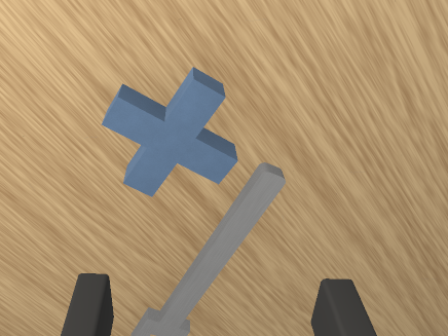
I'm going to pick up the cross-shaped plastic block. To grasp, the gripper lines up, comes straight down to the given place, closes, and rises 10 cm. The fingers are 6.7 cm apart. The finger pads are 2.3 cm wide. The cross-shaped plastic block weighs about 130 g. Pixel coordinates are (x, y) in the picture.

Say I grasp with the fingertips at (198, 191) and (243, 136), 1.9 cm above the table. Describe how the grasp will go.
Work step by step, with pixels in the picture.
Way in: clear.
The fingers overlap it by 0.6 cm from their tips.
Width at the pads: 2.7 cm
Once gripped, the pads press on it head-on.
Weight: about 130 g
Center of mass: (171, 135), 4.8 cm horizontally from the middle of where it's gripped
The pads can hold that.
Answer: It's held firmly, and lifts cleanly.
